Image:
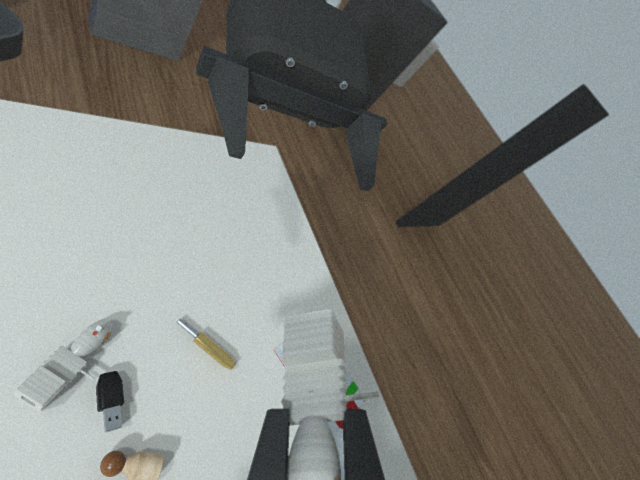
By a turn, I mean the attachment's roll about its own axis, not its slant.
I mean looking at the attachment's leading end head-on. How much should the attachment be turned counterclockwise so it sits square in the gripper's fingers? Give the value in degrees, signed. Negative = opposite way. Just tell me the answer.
+18
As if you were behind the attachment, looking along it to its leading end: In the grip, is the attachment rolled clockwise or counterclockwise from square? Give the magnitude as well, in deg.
counterclockwise, 18°
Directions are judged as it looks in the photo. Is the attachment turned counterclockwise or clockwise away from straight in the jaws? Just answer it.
counterclockwise
